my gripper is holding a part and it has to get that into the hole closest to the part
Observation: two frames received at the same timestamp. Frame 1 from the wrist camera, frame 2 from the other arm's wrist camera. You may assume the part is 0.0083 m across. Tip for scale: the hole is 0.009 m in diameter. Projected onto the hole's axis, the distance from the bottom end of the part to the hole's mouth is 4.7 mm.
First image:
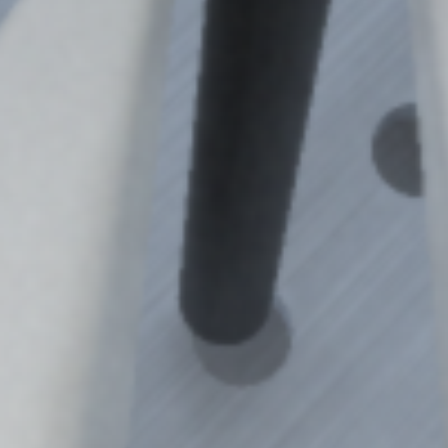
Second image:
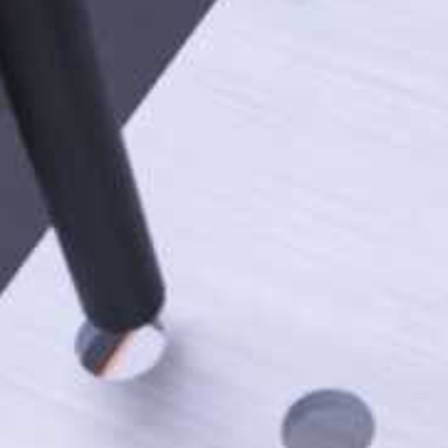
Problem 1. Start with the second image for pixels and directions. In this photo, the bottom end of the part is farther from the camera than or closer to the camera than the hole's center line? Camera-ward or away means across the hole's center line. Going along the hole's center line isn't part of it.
farther
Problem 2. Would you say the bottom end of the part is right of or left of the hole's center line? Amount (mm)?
right, 1.6 mm
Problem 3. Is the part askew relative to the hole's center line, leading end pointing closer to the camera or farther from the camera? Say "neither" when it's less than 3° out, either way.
neither
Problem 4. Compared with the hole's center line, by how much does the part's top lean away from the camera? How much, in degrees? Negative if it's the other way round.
-2
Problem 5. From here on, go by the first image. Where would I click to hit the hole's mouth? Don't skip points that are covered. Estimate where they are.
(242,331)
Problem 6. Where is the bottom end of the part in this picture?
(225,295)
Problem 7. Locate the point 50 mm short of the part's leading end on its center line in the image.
(259,56)
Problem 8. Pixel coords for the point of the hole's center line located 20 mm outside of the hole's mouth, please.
(246,253)
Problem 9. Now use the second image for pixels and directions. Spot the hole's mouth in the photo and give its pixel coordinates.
(120,341)
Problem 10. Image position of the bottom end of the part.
(123,296)
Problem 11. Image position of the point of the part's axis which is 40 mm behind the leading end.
(39,30)
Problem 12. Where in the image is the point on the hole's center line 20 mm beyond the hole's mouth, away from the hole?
(80,220)
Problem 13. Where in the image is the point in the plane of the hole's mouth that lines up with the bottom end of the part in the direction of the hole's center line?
(131,323)
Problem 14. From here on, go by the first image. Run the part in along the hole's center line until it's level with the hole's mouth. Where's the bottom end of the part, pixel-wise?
(224,312)
